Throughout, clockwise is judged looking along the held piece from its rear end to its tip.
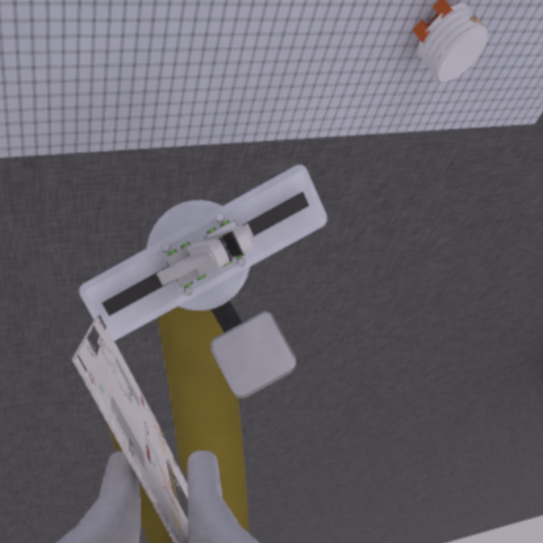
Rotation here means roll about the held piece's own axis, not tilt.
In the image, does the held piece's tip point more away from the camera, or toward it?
Away

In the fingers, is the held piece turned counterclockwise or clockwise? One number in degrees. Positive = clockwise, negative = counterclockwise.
-26
